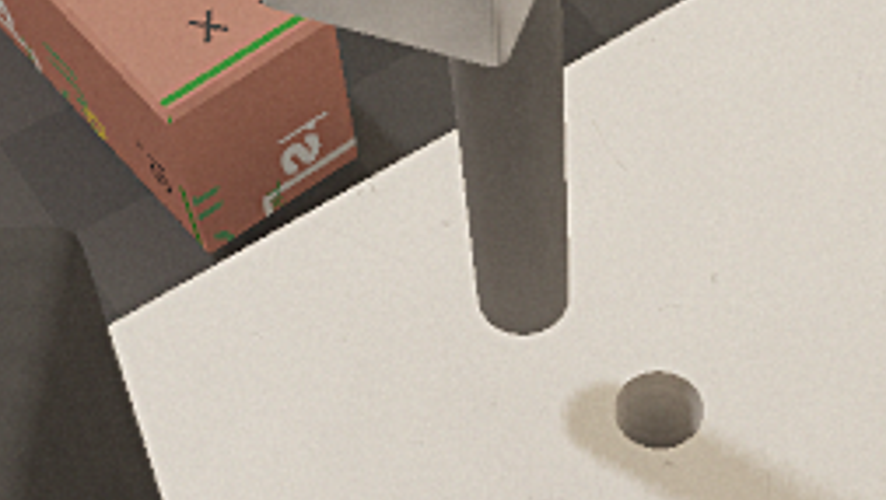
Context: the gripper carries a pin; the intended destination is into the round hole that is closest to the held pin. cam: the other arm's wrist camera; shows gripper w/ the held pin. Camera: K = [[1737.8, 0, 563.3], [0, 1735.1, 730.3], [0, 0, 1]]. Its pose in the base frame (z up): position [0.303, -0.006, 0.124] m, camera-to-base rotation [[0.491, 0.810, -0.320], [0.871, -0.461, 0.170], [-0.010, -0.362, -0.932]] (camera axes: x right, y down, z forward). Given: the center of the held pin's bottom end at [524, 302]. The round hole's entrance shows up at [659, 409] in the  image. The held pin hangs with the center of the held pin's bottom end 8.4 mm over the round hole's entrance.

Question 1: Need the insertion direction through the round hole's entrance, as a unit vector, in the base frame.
[0.00, 0.00, -1.00]

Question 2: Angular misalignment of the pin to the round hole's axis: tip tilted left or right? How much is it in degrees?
right, 1°

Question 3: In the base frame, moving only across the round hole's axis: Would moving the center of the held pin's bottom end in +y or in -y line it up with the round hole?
+y
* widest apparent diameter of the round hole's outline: 90 px
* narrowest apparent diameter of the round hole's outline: 77 px

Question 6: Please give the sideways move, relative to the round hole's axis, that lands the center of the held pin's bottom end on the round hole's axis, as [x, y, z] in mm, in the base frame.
[6.3, 6.2, 0.0]
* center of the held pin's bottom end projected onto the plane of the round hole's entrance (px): [528, 378]

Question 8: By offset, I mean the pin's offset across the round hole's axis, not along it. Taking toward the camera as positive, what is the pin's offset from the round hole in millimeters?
-2.3 mm

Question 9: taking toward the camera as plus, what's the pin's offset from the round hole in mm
-2.3 mm

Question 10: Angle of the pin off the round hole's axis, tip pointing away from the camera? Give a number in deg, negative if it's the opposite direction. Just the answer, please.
2

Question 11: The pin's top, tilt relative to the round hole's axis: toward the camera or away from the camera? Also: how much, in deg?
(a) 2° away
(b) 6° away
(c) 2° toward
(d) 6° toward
c
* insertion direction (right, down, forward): [0.01, 0.36, 0.93]
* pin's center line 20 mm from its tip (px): [507, 75]
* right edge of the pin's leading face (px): [557, 302]
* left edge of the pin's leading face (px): [490, 302]
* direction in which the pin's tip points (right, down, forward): [0.02, 0.33, 0.94]

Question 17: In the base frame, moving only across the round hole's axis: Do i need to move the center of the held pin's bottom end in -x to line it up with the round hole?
no
